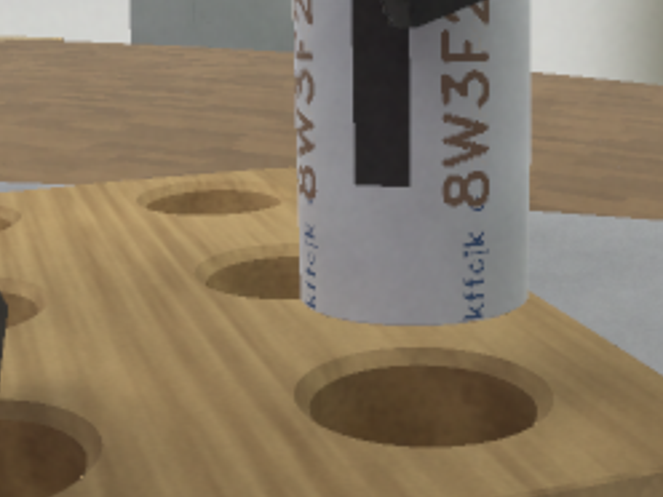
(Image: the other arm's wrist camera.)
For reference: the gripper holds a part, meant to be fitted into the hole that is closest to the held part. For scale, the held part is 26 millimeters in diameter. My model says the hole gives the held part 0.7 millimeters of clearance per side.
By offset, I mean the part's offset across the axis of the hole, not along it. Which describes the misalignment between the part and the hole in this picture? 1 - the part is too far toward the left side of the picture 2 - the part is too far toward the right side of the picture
1
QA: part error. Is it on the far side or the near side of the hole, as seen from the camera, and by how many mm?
Near side, 1.8 mm
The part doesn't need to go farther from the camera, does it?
Yes, it does.
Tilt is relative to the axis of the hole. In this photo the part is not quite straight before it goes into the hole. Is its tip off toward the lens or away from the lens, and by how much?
Toward the lens, 3°
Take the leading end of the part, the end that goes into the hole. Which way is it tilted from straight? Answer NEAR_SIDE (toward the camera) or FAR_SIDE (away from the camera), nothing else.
NEAR_SIDE
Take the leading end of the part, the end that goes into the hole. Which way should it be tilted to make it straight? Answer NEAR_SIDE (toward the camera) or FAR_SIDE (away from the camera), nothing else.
FAR_SIDE
